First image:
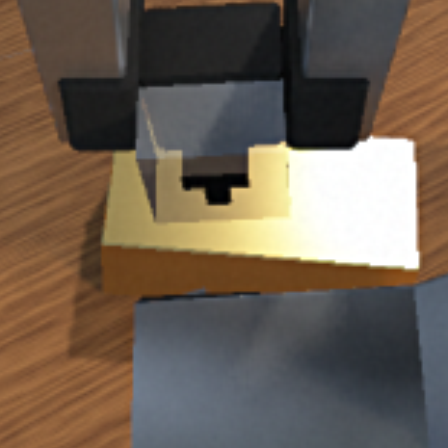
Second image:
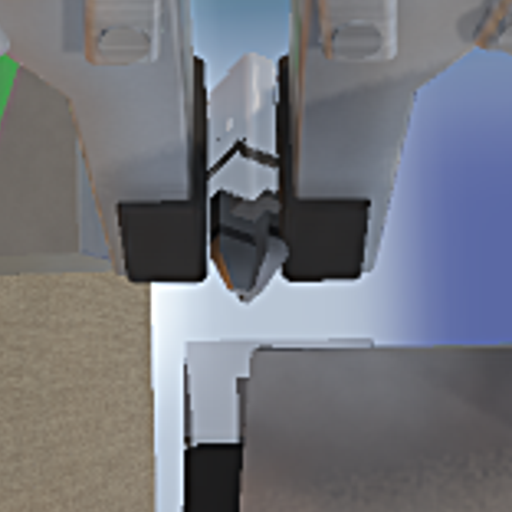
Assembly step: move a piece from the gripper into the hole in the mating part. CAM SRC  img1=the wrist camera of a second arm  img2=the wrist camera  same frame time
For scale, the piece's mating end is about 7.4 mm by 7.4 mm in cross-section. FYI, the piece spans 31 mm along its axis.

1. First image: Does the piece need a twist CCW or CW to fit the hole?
It needs a 32° twist CW.
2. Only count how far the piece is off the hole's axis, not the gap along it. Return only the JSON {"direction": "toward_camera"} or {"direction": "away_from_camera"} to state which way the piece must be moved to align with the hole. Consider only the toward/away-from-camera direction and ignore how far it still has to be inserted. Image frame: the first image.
{"direction": "toward_camera"}
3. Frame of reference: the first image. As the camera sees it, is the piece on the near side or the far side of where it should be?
the far side
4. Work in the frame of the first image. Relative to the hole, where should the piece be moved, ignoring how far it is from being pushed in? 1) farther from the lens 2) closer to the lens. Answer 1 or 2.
2
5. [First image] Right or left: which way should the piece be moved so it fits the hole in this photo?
right
